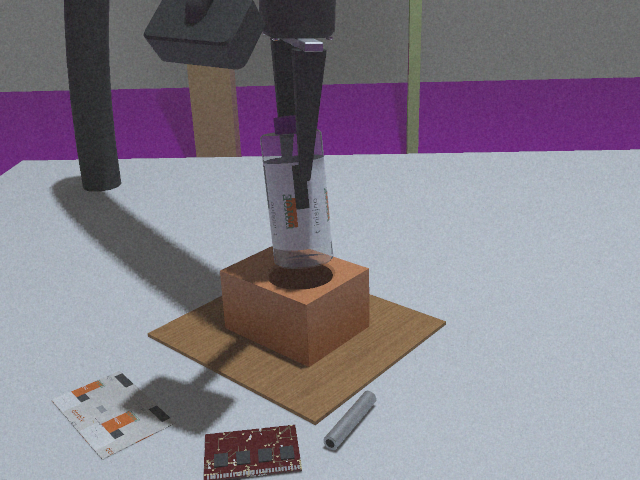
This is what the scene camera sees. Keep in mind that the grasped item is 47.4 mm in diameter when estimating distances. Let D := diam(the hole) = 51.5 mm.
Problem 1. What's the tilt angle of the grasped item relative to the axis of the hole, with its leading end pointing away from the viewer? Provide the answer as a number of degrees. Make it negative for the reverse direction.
-10

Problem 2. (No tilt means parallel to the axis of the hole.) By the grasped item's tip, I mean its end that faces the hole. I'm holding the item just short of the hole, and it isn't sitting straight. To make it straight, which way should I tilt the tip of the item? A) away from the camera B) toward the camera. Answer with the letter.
A

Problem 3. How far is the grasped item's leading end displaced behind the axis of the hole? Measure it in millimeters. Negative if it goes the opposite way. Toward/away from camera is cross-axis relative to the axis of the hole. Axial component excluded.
1

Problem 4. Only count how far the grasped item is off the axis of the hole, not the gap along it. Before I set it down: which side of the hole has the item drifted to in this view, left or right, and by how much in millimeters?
Right, 3 millimeters

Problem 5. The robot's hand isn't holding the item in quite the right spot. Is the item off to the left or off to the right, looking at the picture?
It's off to the right.

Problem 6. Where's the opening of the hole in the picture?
(300, 273)

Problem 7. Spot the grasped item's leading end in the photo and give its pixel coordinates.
(304, 261)

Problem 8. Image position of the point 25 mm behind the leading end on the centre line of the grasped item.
(301, 230)

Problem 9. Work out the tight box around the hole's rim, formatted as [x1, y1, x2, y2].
[269, 259, 332, 288]

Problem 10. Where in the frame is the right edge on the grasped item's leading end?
(331, 258)

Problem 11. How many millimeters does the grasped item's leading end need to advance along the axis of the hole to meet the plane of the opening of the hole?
10 mm

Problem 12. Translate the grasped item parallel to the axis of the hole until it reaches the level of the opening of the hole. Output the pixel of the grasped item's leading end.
(304, 272)
